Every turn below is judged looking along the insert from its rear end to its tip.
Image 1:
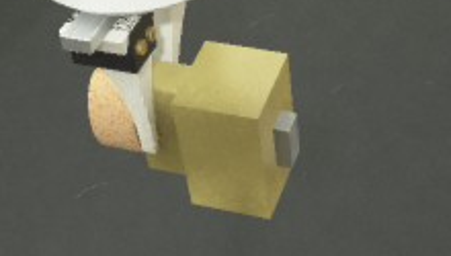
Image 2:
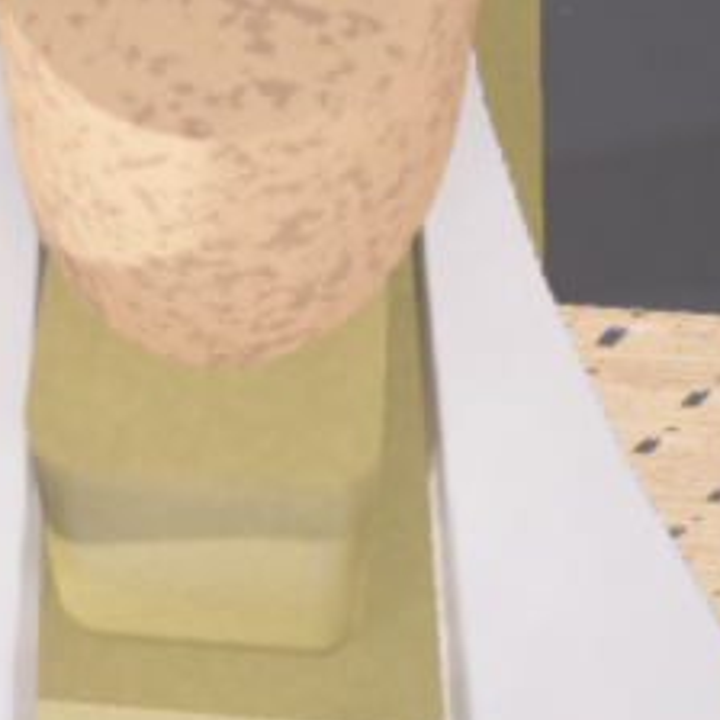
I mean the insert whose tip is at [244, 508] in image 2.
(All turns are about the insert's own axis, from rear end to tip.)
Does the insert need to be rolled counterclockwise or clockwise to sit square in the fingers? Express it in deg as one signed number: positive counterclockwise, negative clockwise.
5.5
